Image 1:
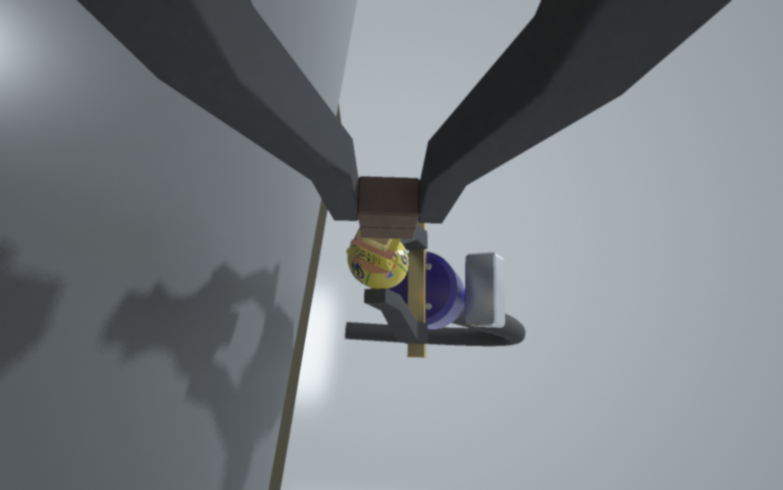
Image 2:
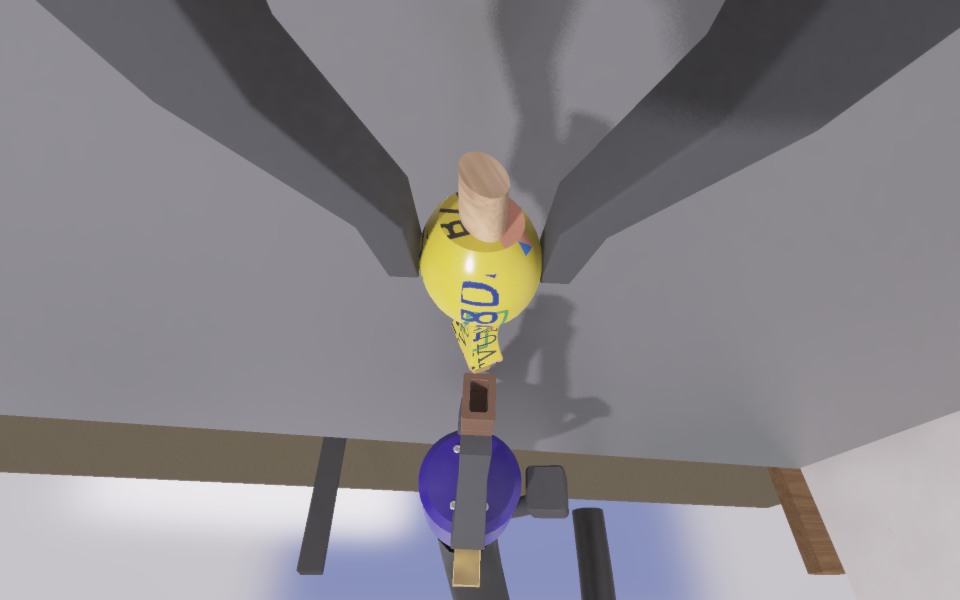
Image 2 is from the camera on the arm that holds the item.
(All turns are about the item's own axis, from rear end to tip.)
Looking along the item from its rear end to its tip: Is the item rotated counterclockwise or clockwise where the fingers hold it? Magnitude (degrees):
23° counterclockwise
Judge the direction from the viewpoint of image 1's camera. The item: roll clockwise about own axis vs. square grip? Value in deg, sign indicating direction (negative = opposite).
23
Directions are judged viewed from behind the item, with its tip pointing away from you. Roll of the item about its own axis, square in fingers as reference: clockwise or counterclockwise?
Counterclockwise
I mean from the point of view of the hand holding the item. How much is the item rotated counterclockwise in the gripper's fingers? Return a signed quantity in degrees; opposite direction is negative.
23
